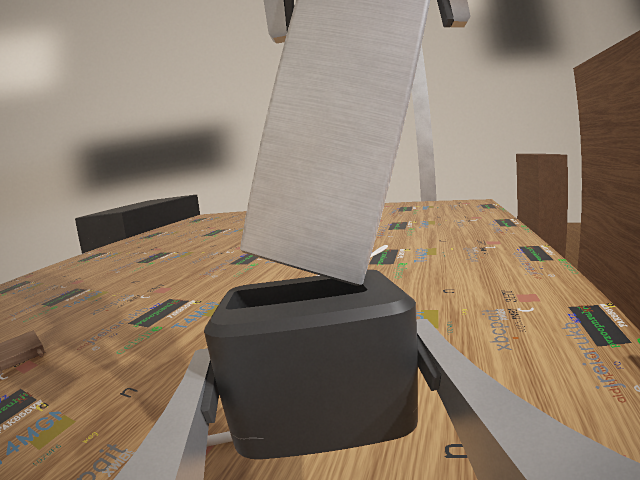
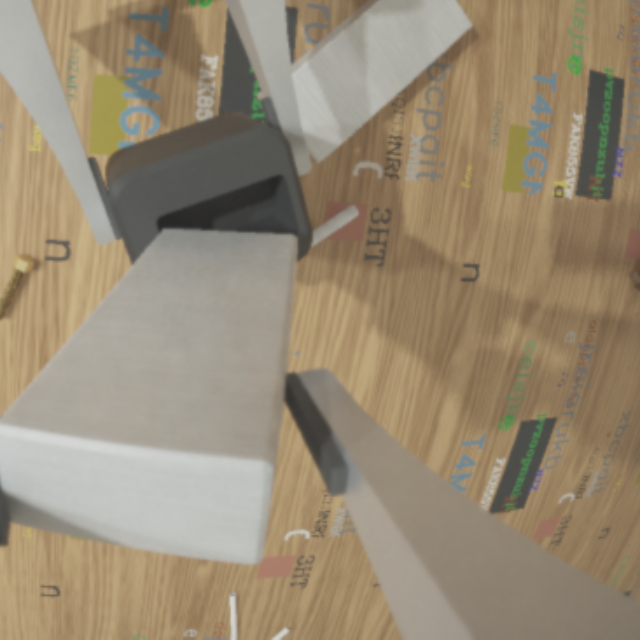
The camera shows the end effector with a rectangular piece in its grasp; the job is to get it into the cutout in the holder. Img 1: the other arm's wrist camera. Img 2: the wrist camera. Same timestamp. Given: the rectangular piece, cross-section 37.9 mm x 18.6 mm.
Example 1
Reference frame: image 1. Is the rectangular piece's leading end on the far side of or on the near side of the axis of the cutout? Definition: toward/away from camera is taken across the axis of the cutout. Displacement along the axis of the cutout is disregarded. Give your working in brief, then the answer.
Image 1: tip at (305, 262), cutout at (295, 291)
Image 2: tip at (228, 262), cutout at (229, 226)
Let g be the gap along the axis, d the offset away from image 1's camera, and s the offset to the right in image 1
s ≈ 4.1 mm
In image 1 it looks 8.7 mm out along the axis: 0.96 g + 0.26 d - 0.01 s = 8.7
In image 2 it looks 7.8 mm out along the axis: 0.37 g + 0.87 d - 0.32 s = 7.8
Solving: g = 7.1 mm, d = 7.5 mm
Answer: far side
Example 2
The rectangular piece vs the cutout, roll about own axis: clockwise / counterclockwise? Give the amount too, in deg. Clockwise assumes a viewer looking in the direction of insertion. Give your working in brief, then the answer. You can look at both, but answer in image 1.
Across its tip, its midline runs from (252, 246) to (361, 277)
Matched to the cutout, that would run from (248, 250) to (360, 272)
So it's rolled about 17° clockwise
Answer: 17° clockwise
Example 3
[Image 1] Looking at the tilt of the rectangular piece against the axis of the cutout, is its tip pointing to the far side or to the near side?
far side
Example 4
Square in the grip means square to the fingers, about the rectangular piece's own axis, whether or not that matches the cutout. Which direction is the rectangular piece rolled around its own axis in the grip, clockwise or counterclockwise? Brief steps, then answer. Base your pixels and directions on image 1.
Across its tip, its midline runs from (252, 246) to (361, 277)
Square in the fingers, that would run from (250, 247) to (361, 276)
So it's rolled about 6° clockwise
Answer: clockwise
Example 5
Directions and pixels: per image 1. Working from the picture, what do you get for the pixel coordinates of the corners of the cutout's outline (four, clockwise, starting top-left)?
(234, 290), (355, 275), (369, 291), (224, 310)
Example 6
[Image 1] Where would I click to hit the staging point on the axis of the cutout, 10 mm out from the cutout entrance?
(291, 258)
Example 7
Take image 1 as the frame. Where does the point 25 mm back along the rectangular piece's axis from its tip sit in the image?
(323, 183)
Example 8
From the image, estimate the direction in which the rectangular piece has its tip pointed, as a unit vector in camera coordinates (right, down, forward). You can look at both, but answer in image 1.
[-0.22, 0.95, 0.23]
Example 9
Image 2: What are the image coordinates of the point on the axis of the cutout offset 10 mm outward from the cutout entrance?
(237, 237)
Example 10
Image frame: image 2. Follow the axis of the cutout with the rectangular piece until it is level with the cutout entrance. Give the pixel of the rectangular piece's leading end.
(223, 254)
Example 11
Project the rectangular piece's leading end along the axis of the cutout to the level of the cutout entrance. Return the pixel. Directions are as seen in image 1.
(308, 283)
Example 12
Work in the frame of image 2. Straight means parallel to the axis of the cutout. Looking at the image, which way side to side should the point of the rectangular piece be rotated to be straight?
Left
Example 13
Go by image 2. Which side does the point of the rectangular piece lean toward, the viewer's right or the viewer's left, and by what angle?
The viewer's right, 20°
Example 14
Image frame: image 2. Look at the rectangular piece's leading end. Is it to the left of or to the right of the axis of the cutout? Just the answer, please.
left
